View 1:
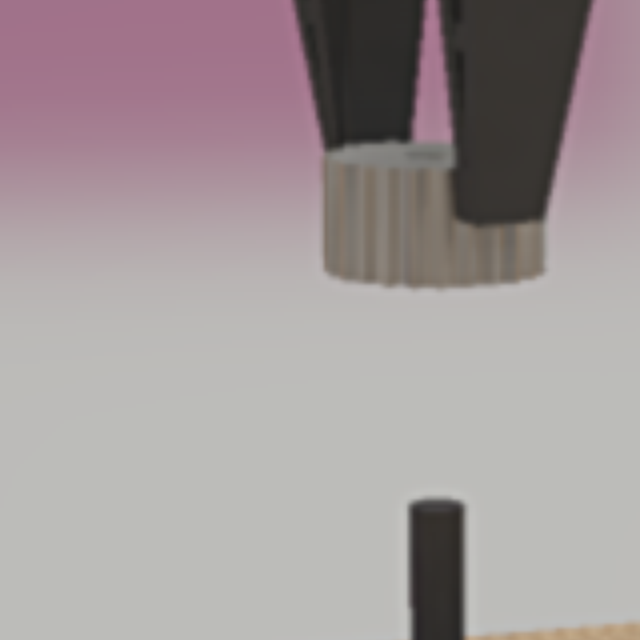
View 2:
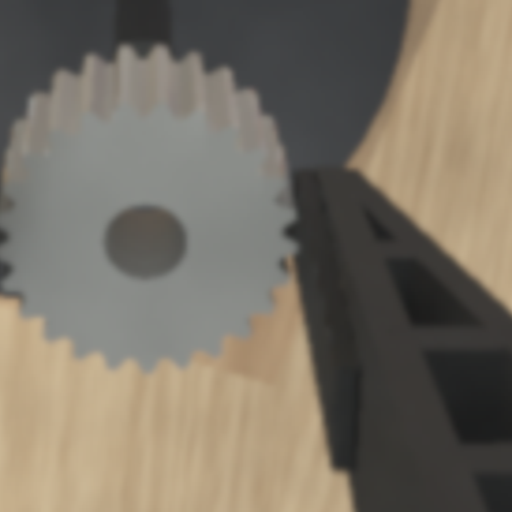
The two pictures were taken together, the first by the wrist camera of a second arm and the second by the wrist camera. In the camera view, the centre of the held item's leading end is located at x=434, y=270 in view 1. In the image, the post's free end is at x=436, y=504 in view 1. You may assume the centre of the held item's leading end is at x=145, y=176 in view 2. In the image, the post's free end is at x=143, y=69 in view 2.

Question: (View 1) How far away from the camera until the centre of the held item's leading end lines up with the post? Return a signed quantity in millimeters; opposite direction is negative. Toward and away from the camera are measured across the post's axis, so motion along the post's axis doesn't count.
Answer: -0.2

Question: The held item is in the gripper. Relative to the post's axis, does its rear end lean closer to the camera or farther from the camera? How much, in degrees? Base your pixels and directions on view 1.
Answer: 0°
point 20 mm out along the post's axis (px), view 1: x=436, y=344
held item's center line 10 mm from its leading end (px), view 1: x=435, y=186
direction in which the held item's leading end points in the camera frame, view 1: [0.00, 0.96, 0.29]
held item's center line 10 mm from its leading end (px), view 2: x=145, y=223
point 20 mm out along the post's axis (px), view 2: x=142, y=139
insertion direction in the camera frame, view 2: [-0.02, -0.36, 0.93]
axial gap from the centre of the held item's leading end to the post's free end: 29.0 mm
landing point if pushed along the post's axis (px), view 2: x=144, y=69
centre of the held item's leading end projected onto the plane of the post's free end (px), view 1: x=435, y=504

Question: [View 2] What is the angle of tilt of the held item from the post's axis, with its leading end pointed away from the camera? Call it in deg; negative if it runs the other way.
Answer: 0
